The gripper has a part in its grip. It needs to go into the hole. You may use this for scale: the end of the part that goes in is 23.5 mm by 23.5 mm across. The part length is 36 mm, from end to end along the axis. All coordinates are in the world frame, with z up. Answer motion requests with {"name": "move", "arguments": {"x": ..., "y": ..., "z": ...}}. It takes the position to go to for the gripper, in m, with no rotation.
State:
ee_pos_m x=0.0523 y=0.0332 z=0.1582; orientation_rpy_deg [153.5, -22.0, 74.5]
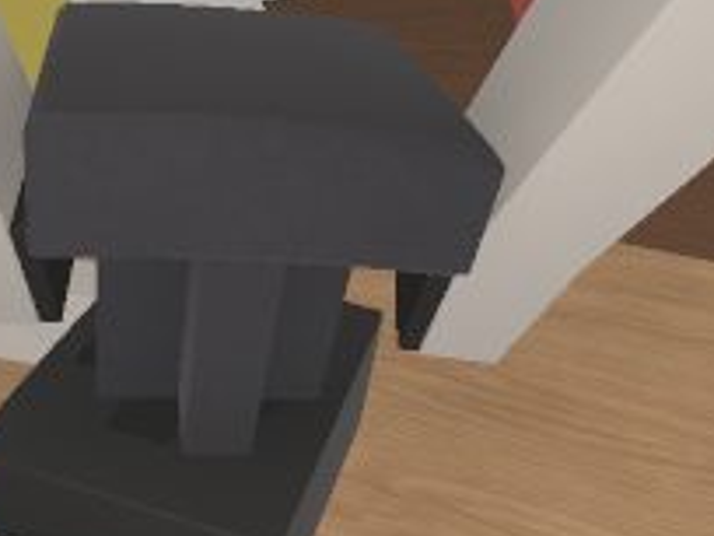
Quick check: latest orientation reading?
[153.5, -22.0, 74.5]
